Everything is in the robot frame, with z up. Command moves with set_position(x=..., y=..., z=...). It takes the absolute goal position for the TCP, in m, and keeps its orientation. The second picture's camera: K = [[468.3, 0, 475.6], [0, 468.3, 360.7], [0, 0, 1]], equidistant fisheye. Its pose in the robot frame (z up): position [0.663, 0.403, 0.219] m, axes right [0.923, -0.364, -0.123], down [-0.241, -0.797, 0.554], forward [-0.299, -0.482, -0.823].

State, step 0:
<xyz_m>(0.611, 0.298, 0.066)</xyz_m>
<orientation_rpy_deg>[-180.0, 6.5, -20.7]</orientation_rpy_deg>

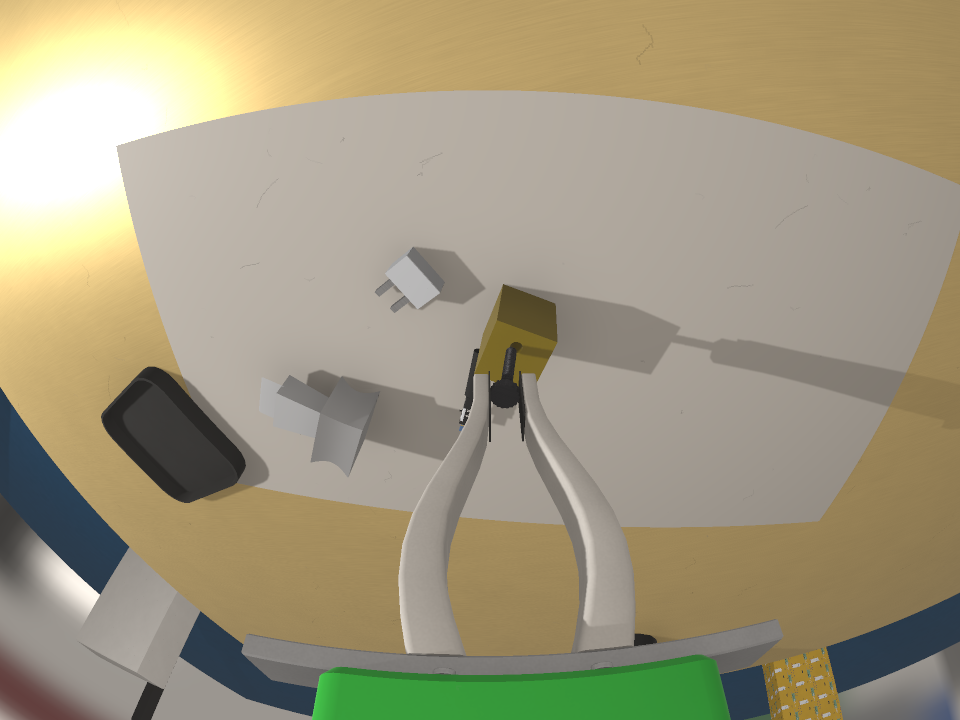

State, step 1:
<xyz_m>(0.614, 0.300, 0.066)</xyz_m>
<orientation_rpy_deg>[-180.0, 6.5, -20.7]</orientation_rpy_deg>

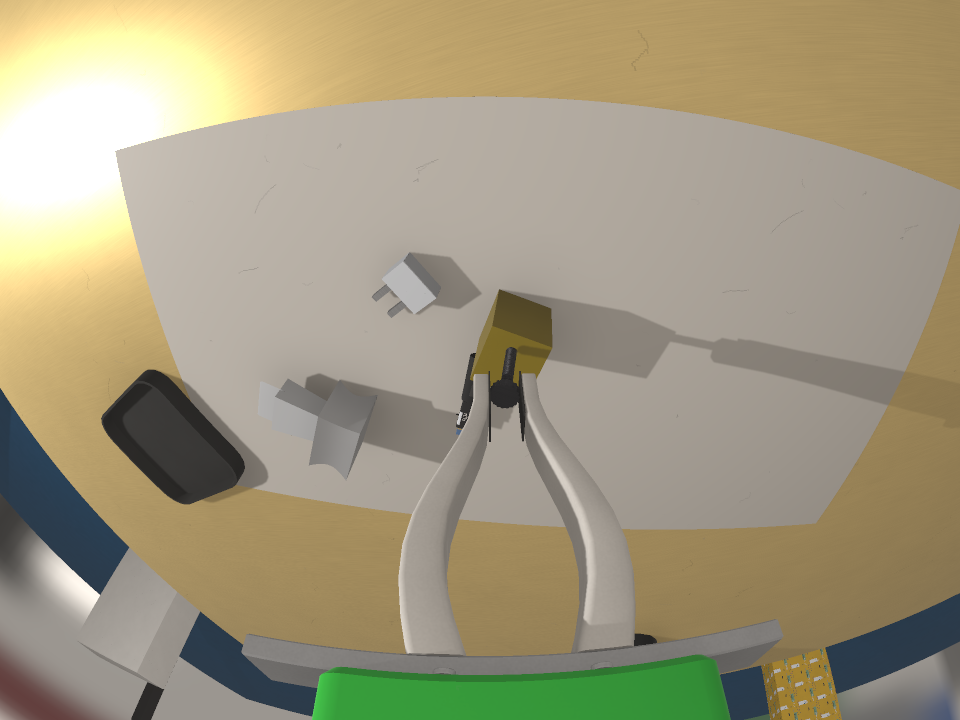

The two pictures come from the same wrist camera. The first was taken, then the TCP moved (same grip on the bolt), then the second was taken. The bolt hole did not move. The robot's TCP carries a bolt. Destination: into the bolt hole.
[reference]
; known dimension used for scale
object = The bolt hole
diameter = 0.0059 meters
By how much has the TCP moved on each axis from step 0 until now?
(0.003, 0.002, 0.000)
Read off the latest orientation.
[-180.0, 6.5, -20.7]
